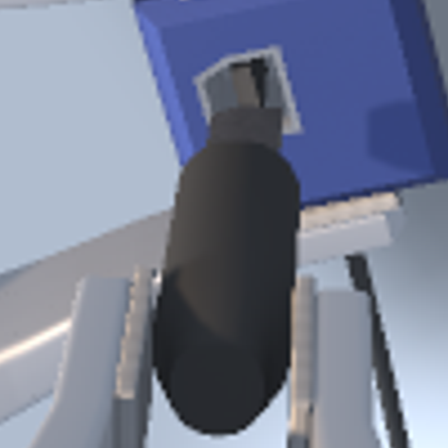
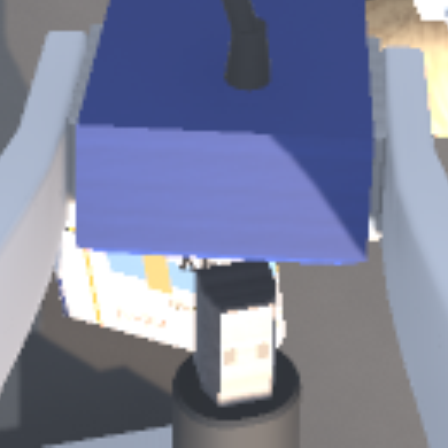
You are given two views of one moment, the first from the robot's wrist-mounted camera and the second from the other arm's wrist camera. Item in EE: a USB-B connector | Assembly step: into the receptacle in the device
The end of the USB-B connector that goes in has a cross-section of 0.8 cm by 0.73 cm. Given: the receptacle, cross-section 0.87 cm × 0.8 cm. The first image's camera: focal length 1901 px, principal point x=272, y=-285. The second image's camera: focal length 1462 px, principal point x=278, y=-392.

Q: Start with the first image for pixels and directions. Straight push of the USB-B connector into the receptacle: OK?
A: No. Roll the USB-B connector 17 degrees anticlockwise, as seen from its back end. Then slide it straight in.

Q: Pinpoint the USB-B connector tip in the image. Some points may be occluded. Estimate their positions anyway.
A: x=245, y=139

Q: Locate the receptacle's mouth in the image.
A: x=246, y=98

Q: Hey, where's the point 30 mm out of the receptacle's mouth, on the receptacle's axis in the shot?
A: x=230, y=257

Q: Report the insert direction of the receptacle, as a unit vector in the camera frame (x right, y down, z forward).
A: [0.03, -0.29, 0.96]

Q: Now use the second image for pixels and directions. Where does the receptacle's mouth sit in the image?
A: x=242, y=213

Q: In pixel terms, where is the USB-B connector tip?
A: x=239, y=283

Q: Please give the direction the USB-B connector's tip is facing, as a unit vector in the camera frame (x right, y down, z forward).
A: [0.03, -0.97, -0.24]

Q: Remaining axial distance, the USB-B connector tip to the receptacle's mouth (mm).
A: 8.9 mm

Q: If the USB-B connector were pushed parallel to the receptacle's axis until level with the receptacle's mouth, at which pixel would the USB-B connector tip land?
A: x=242, y=211

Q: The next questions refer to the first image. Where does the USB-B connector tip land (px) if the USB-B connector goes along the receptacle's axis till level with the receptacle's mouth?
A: x=249, y=97

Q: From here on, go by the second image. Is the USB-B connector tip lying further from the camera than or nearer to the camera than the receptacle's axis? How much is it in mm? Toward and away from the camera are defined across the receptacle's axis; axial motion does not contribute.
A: 0.4 mm further
